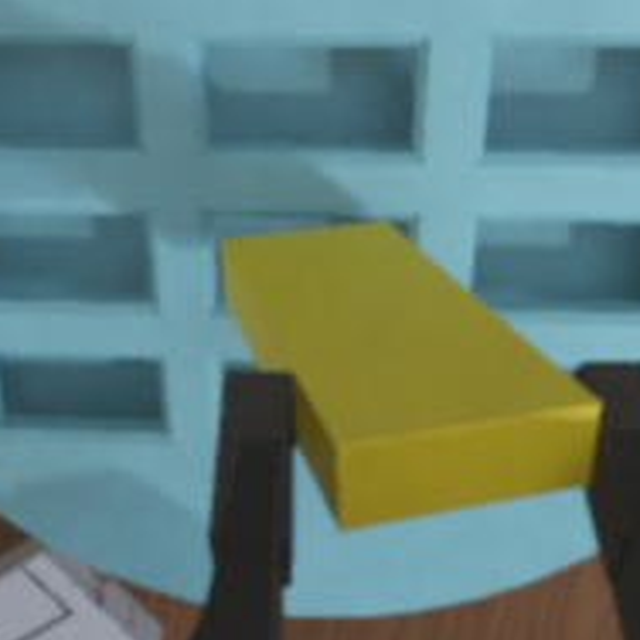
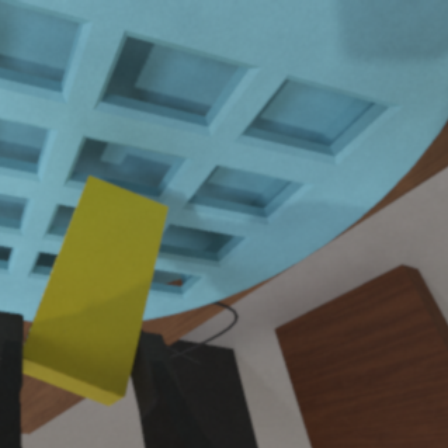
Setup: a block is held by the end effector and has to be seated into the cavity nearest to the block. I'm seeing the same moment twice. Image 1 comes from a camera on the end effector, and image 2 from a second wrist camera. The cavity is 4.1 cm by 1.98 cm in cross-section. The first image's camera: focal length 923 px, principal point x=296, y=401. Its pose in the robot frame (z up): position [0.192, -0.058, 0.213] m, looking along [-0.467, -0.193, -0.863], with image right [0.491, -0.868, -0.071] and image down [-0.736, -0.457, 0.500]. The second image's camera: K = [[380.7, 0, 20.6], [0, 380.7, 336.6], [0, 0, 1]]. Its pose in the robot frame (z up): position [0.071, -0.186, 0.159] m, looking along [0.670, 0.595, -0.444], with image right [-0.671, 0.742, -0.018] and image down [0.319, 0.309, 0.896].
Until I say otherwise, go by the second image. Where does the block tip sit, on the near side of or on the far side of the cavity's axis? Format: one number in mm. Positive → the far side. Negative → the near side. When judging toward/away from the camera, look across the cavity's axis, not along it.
+5
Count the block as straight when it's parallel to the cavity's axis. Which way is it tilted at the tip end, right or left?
right
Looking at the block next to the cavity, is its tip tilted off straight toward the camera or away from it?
Its tip is tilted off away from the camera.
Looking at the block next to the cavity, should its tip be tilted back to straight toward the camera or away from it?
Its tip should be tilted back toward the camera.
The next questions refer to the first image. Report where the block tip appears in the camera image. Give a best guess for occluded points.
x=304, y=258
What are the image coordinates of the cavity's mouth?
x=308, y=266
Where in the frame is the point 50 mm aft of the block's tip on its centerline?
x=386, y=361
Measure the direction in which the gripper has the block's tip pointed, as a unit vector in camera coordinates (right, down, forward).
[-0.24, -0.44, 0.87]
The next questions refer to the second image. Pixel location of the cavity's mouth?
x=126, y=173
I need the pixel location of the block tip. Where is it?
x=122, y=201
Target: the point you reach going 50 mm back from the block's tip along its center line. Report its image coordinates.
x=92, y=300
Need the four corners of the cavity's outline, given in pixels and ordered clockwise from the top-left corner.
x=86, y=141, x=187, y=162, x=159, y=200, x=69, y=183
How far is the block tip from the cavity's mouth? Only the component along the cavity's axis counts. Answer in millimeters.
10 mm
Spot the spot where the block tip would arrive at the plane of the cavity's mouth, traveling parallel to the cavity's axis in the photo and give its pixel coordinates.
x=120, y=184
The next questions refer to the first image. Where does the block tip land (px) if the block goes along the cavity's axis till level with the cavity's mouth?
x=307, y=241
